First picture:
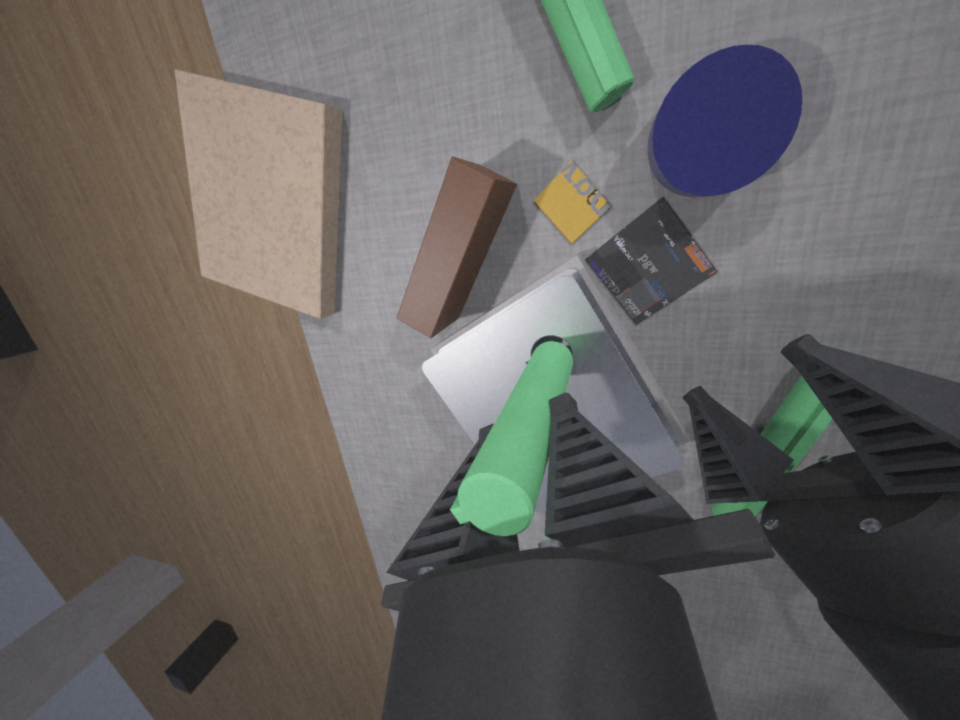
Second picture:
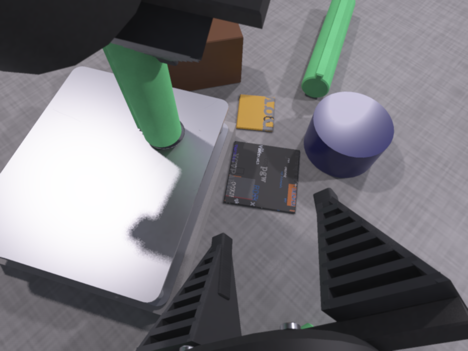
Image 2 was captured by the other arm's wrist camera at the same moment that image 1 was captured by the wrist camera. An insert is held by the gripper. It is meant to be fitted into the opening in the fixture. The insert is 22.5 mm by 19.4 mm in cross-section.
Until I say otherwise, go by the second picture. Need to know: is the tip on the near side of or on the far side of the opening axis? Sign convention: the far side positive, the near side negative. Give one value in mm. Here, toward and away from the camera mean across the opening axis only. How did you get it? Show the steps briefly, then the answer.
The second picture: tip at (162, 132), opening at (165, 132)
The first picture: tip at (552, 360), opening at (551, 355)
Let g be the gap along the axis, d the offset away from the second picture's camera, and s the offset to the right in the second picture
s ≈ -1.1 mm
In the second picture it looks 0.4 mm out along the axis: 0.59 g + 0.81 d = 0.4
In the first picture it looks 1.2 mm across the axis (right is positive): -1.0 d + 0.03 s = 1.2
Solving: g = 2.4 mm, d = -1.2 mm
=> -1.2
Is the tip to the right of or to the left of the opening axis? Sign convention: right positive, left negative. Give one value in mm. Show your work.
Tip at (162, 132), opening at (165, 132)
Gap along the axis ≈ 2.4 mm
Pushed straight in, it lands at (163, 134)
Its miss has a component of 2.1 px left
Scale that way ≈ 1.93 px/mm
Offset = 2.1 / 1.93 = 1.1 mm
=> -1.1
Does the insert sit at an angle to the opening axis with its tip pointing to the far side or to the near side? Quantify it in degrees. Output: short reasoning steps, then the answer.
If it were straight, the insert would be seen about 36° from end-on
It's seen about 36° from end-on
Its rear end leans 36 - 36 = 0°
=> 0°
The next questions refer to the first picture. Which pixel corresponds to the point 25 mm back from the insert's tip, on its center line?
(543, 381)
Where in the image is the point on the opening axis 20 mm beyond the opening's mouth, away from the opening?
(544, 371)
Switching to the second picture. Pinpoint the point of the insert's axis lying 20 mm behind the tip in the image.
(154, 107)
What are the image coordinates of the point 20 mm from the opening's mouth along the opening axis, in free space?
(157, 108)
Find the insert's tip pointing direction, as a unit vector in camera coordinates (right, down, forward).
[-0.02, 0.45, 0.90]
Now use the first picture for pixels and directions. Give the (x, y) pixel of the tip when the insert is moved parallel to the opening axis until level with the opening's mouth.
(553, 358)
